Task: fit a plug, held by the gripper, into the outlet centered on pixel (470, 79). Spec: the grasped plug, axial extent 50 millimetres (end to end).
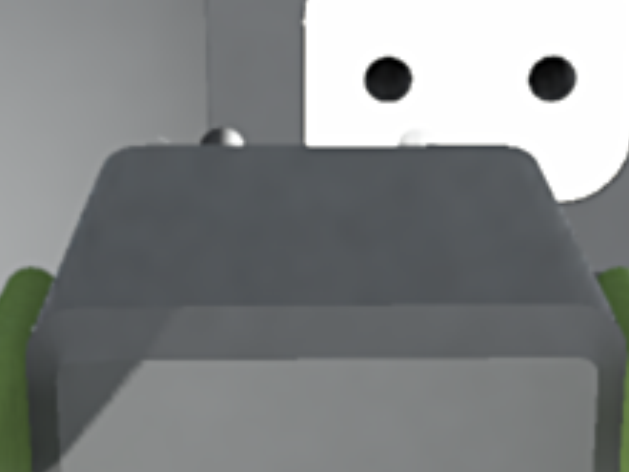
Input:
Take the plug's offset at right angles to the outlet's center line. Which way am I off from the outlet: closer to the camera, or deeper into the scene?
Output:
Closer to the camera.

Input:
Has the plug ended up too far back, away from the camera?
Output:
No

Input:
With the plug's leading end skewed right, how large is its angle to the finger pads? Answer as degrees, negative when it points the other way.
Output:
-1
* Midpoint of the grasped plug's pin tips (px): [319, 146]
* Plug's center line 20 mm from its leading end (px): [321, 232]
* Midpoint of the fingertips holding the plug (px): [325, 332]
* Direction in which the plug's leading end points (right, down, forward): [-0.01, -0.24, 0.97]
